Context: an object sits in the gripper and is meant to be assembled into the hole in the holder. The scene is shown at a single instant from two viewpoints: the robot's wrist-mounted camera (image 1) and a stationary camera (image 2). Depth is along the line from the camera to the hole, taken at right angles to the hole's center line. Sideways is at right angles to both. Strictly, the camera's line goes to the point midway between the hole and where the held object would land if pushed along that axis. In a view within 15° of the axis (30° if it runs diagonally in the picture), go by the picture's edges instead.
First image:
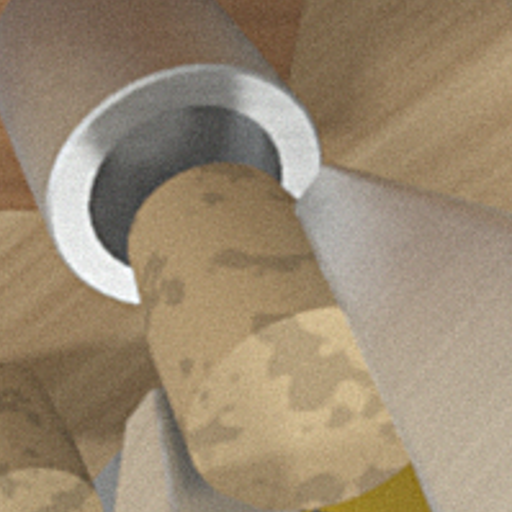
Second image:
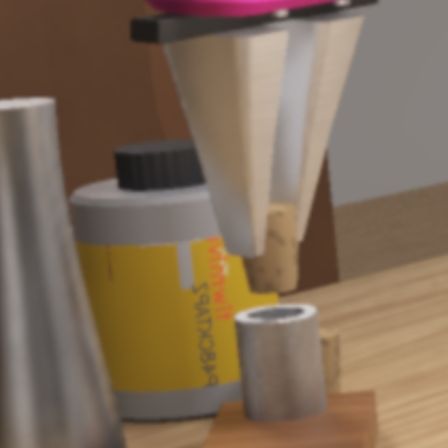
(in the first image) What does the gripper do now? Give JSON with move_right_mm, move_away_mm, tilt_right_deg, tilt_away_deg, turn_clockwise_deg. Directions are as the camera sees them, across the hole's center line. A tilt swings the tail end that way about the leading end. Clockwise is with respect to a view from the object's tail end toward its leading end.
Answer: {"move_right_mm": 0.0, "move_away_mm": 0.0, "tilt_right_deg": 0, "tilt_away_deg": 0, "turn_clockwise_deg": 0}
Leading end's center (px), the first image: (210, 235)
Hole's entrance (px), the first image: (185, 193)
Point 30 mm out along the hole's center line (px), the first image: (315, 411)
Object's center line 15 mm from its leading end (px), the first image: (273, 341)
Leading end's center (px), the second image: (273, 289)
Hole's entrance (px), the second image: (275, 313)
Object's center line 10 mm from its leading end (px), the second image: (269, 254)
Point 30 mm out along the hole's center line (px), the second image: (265, 209)
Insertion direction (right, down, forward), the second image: [0.05, 0.98, 0.20]
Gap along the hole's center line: 7.0 mm
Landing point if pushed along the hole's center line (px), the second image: (275, 313)
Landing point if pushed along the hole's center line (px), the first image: (184, 193)
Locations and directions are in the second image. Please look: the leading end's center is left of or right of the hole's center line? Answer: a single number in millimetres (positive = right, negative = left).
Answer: 0.0
